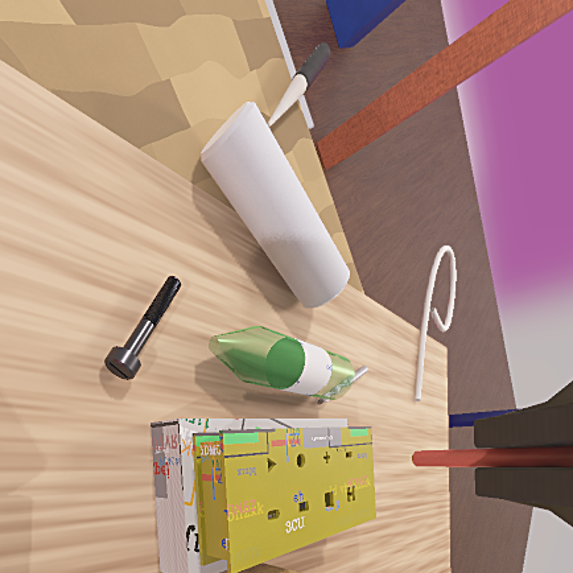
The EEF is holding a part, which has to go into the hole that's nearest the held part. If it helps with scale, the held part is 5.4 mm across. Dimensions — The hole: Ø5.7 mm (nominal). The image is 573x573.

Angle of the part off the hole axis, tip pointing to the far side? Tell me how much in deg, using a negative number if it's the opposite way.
+5.0

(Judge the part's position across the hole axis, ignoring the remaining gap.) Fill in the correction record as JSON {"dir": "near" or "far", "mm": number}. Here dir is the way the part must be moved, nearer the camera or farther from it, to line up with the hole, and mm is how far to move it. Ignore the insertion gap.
{"dir": "near", "mm": 3.7}

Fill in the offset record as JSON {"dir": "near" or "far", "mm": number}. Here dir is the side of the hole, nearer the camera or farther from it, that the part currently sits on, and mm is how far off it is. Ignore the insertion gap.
{"dir": "far", "mm": 3.7}

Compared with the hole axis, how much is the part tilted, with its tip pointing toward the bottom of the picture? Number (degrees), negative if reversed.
+0.1

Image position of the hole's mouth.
(301, 460)

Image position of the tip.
(414, 458)

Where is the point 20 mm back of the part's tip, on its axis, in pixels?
(484, 457)

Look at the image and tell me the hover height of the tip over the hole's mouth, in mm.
42.9

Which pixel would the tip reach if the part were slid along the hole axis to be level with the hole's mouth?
(306, 460)

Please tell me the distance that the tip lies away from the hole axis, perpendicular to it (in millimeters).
3.7
